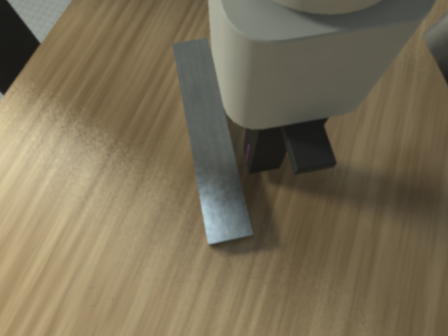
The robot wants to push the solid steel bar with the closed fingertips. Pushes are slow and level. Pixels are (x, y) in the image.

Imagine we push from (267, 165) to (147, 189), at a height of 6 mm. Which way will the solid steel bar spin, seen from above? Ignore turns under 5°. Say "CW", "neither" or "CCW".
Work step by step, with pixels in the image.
In the image, it goes mostly left.
The center of mass is at (208, 131).
The push's line passes below the center of mass.
Pushing left, below the center of mass, turns it clockwise.
Answer: CW
